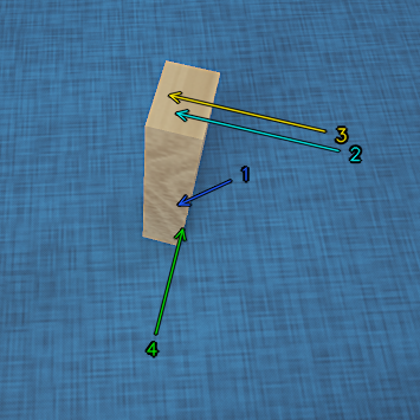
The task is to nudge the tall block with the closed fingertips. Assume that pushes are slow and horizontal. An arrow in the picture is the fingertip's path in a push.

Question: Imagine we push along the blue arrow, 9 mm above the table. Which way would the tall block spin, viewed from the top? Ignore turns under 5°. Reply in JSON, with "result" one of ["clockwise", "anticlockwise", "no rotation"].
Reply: {"result": "anticlockwise"}
